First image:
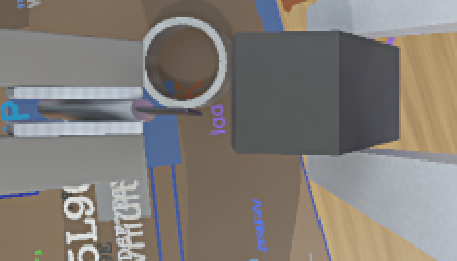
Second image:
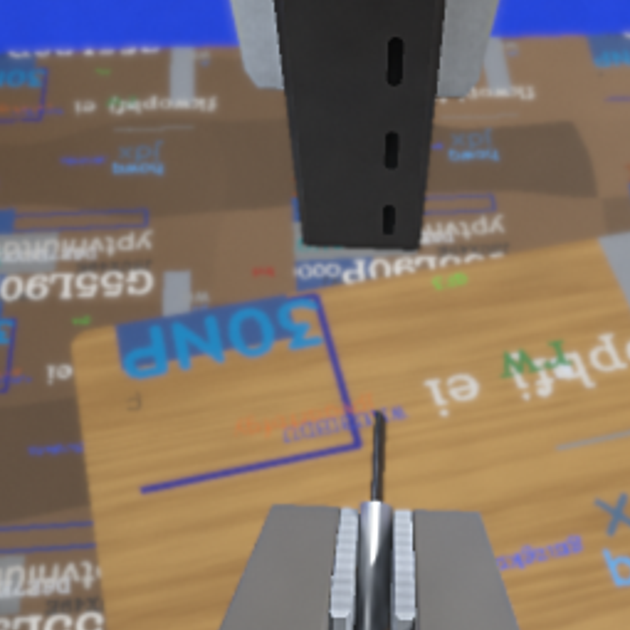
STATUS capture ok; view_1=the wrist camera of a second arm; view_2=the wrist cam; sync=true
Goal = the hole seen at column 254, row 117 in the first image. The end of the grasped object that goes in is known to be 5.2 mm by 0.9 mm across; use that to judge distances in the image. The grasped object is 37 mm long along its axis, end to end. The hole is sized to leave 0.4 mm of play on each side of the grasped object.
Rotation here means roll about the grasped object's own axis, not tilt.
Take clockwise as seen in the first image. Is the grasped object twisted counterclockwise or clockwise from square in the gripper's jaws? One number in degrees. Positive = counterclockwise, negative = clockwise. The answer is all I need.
-11

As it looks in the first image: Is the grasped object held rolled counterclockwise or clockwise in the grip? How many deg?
clockwise, 11 degrees

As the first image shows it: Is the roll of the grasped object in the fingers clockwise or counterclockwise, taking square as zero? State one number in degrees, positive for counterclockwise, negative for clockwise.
-11
